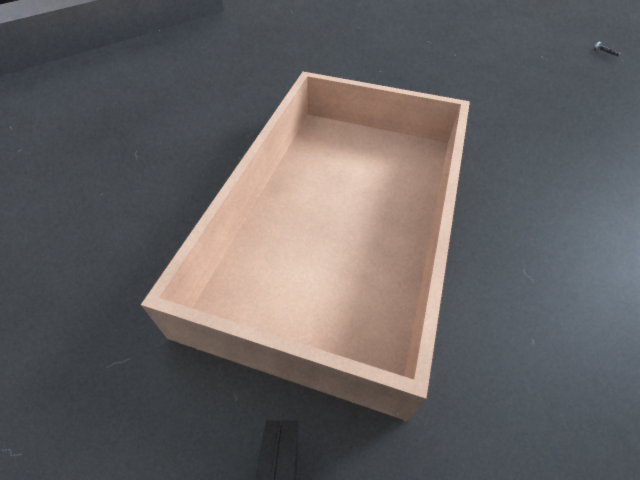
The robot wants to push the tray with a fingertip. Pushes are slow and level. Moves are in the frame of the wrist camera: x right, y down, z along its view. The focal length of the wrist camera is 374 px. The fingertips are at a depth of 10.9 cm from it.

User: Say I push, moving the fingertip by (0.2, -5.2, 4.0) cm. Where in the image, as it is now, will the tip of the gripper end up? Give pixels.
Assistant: (296, 253)

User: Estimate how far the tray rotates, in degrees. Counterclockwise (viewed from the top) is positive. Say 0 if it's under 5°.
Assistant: -6
